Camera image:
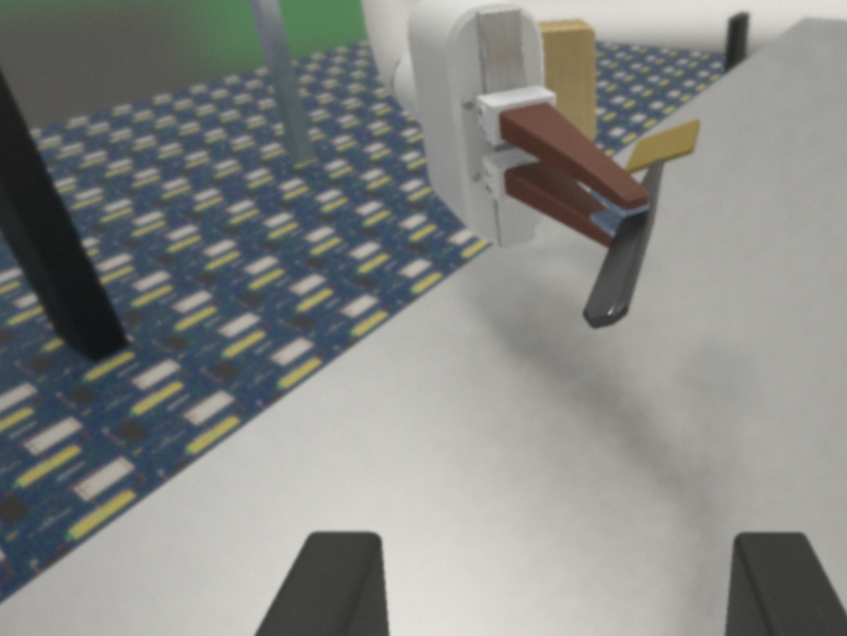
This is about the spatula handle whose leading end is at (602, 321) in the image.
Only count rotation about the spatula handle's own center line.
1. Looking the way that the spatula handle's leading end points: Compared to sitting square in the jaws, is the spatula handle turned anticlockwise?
No
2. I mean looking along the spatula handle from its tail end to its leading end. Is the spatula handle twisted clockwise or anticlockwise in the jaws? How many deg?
Clockwise, 24.0 deg
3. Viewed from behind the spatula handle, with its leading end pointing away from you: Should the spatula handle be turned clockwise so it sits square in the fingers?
No
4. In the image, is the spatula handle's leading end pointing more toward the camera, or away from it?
Toward
